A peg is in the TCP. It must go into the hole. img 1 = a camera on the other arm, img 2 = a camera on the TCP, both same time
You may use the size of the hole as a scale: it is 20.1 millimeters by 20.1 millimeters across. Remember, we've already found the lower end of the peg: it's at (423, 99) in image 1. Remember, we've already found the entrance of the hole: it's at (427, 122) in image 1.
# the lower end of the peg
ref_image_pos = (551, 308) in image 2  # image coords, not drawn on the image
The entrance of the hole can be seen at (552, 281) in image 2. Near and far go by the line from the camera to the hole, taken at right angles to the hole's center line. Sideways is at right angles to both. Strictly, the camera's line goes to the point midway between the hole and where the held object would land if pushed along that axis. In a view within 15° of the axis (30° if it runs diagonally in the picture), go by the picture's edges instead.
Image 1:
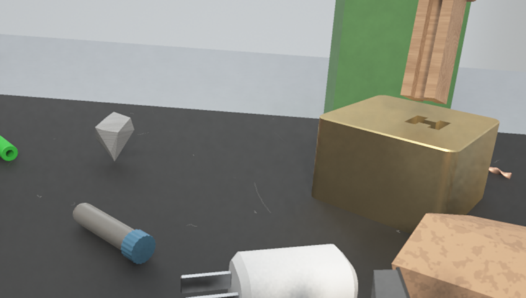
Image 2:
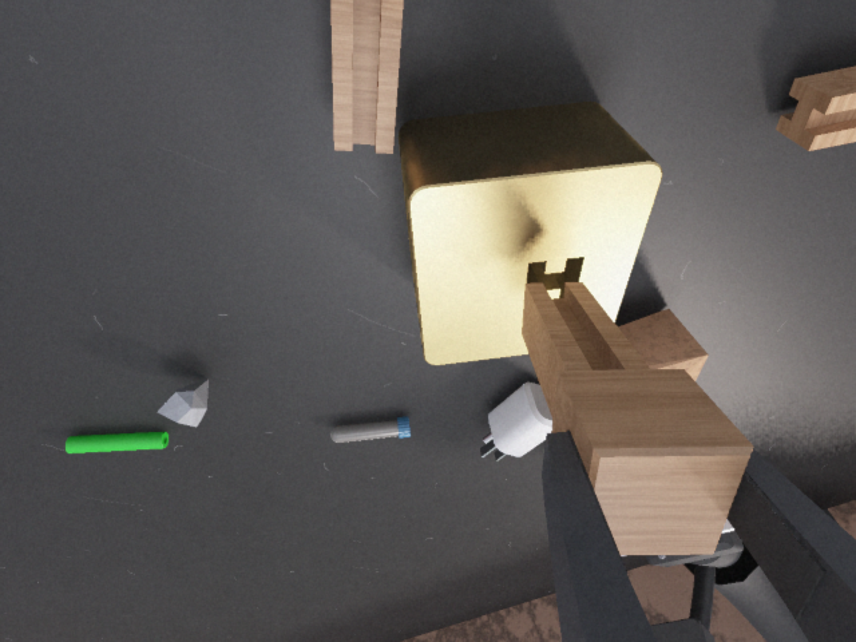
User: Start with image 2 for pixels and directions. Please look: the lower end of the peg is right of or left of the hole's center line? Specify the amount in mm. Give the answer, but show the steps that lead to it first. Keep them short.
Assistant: Tip at (551, 308), hole at (552, 281)
Gap along the axis ≈ 12.6 mm
Pushed straight in, it lands at (541, 285)
Its miss has a component of 12.2 px left
Scale that way ≈ 2.83 px/mm
Offset = 12.2 / 2.83 = 4.3 mm
=> 4.3 mm left
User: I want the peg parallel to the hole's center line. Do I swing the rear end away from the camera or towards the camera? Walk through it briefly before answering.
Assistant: If it were straight, the peg would be seen about 48° from end-on
It's seen about 29° from end-on
Its rear end leans 48 - 29 = 19° towards the camera, so its tip points away from the camera
=> Away
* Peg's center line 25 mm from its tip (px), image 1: (432, 55)
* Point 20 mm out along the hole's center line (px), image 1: (433, 87)
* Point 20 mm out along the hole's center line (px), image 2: (570, 319)
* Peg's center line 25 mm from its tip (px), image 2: (570, 344)
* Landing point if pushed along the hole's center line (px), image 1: (419, 121)
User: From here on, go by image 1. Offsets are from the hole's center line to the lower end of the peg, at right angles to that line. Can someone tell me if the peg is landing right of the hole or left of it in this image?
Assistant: It's landing left of it.
